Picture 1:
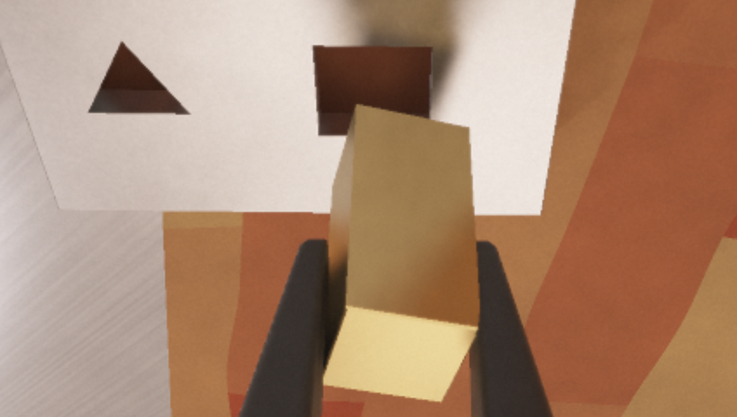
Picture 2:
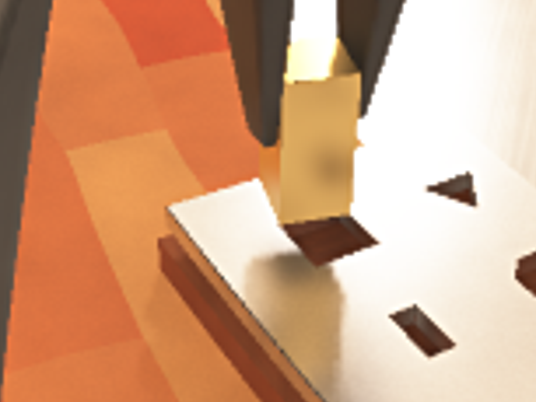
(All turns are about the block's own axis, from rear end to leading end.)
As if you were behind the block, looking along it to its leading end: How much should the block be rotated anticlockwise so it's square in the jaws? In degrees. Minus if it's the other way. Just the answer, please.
14
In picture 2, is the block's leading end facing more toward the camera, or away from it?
away
